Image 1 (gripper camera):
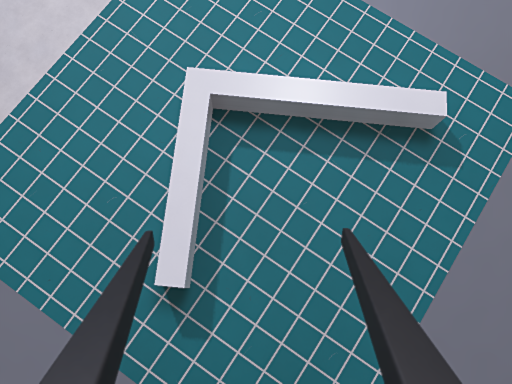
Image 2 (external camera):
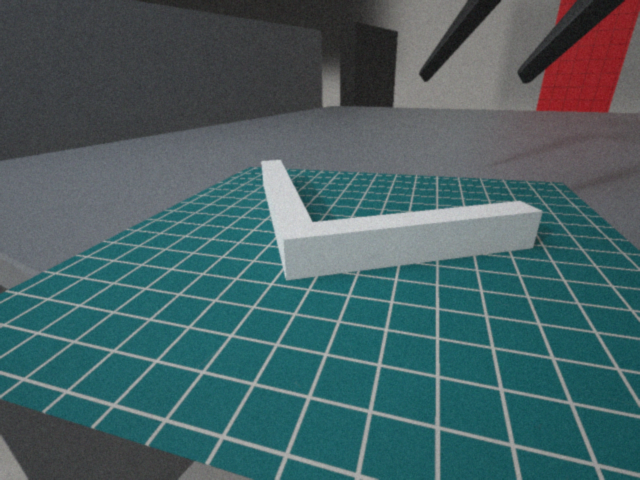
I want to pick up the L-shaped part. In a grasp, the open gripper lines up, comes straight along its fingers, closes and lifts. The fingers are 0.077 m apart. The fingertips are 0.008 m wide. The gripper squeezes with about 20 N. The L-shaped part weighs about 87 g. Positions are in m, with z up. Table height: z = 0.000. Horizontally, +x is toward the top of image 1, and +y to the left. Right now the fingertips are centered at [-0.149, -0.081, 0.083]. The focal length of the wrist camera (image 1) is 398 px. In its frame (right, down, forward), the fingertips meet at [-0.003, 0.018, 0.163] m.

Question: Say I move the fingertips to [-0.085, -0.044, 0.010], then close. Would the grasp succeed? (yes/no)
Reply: yes

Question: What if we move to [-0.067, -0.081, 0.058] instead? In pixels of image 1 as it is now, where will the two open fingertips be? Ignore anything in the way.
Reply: [174, 86] and [322, 85]

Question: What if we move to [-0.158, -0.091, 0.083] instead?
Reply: [178, 261] and [369, 259]
